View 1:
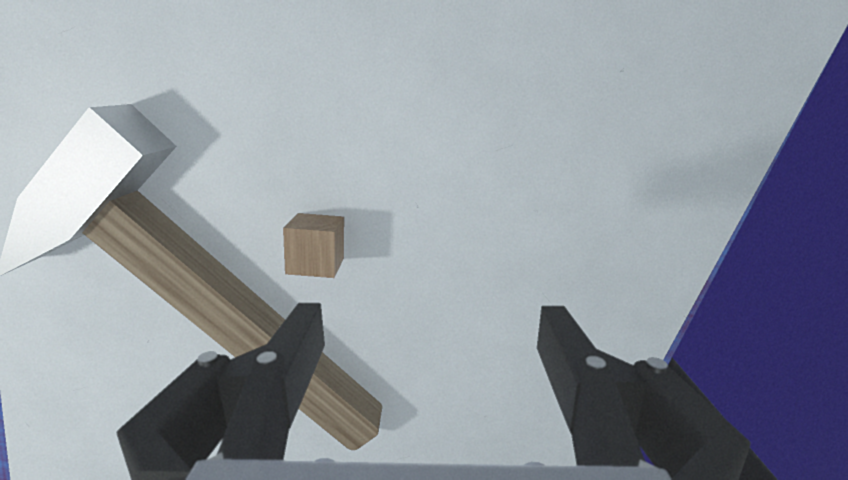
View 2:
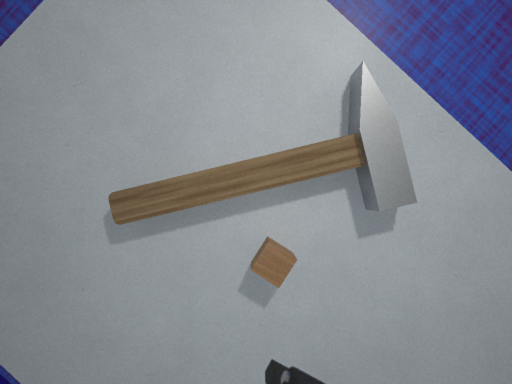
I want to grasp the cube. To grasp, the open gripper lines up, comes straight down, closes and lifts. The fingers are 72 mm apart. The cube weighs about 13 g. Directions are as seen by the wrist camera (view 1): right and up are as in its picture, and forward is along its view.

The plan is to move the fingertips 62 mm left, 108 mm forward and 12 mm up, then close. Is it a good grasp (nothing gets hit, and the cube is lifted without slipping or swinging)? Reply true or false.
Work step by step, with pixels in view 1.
Open fingertips: (261, 267) and (383, 269)
Their height above the table: 19 mm
Way in: clear.
The fingers overlap it by 9 mm from their tips.
Width at the pads: 28 mm
Once gripped, the pads press on it head-on.
Weight: about 13 g
Center of mass: (315, 244), 11 mm horizontally from the middle of where it's gripped
The pads can hold that.
Answer: true

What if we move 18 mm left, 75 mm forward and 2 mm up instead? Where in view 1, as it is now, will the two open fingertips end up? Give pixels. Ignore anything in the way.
(322, 292) and (463, 293)

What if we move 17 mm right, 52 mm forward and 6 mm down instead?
(388, 315) and (546, 317)

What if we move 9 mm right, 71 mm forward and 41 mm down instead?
(374, 378) and (518, 380)

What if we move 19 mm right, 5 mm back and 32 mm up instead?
(378, 228) and (601, 230)

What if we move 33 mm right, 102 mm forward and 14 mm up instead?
(423, 265) and (549, 266)

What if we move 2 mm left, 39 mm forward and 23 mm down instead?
(339, 360) and (509, 362)
